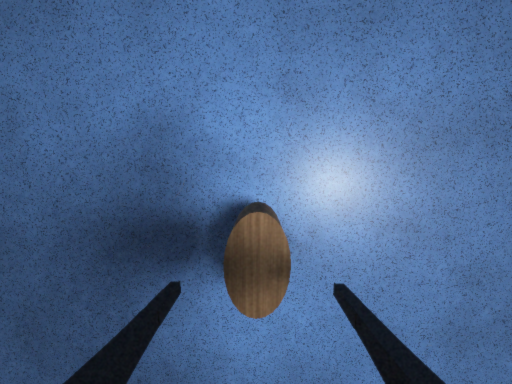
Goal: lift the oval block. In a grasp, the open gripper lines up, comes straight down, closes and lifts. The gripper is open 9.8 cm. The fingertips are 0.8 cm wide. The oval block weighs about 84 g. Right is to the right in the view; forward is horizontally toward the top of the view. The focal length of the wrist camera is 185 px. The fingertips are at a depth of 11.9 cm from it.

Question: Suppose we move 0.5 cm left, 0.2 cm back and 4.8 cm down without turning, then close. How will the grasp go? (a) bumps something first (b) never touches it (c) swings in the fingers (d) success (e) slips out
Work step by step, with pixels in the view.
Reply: Open fingertips: (197, 255) and (306, 257)
Their height above the table: 1.4 cm
Way in: clear.
The fingers overlap it by 3.0 cm from their tips.
Width at the pads: 4.8 cm
Once gripped, the pads press on it about 5° from head-on.
Weight: about 84 g
Center of mass: (257, 254), 0.6 cm horizontally from the middle of where it's gripped
The pads can hold that.
Answer: d
